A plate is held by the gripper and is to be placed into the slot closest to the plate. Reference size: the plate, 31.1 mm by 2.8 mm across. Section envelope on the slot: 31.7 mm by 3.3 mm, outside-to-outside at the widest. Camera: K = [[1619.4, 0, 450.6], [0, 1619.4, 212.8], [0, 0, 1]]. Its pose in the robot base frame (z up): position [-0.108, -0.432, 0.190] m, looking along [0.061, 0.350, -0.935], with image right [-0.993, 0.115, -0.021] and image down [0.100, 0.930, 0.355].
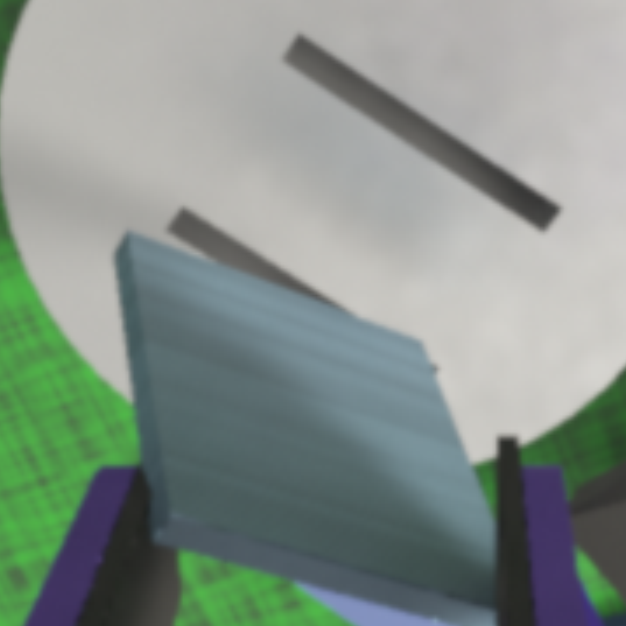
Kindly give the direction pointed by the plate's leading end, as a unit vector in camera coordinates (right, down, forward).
[-0.24, -0.52, 0.82]
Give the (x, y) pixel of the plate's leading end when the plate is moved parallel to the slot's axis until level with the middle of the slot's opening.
(294, 231)
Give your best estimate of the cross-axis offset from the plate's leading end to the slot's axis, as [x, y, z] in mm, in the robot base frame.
[0.1, 7.6, 0.0]
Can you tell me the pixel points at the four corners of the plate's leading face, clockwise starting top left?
(127, 228), (421, 339), (406, 361), (112, 253)
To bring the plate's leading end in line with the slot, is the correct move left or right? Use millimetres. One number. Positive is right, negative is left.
2.9
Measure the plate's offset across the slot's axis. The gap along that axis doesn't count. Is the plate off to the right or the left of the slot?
It's off to the left.
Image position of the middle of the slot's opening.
(304, 300)
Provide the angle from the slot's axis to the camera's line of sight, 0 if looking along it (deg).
25 degrees
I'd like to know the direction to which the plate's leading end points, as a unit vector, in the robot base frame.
[0.24, -0.22, -0.95]
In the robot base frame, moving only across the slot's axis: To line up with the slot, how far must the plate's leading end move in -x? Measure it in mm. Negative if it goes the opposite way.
-0.1
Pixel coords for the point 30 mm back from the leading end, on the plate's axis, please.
(334, 516)
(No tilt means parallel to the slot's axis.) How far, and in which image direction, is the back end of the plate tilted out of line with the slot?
18° to the right
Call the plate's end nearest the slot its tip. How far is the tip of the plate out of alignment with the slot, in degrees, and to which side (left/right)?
18 degrees, left
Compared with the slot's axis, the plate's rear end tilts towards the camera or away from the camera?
away
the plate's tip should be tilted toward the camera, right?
no
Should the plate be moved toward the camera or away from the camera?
away from the camera
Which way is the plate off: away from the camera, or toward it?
toward
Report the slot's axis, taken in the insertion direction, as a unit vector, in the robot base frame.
[0.00, 0.00, -1.00]
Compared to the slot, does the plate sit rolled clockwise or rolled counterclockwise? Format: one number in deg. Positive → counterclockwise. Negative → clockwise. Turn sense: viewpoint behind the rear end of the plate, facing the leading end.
3
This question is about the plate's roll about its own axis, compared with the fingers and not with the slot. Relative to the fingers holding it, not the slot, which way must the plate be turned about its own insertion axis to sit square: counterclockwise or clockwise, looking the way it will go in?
Counterclockwise
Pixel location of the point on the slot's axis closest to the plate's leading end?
(286, 372)
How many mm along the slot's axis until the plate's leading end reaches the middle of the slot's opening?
16.7 mm
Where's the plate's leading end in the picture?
(274, 298)
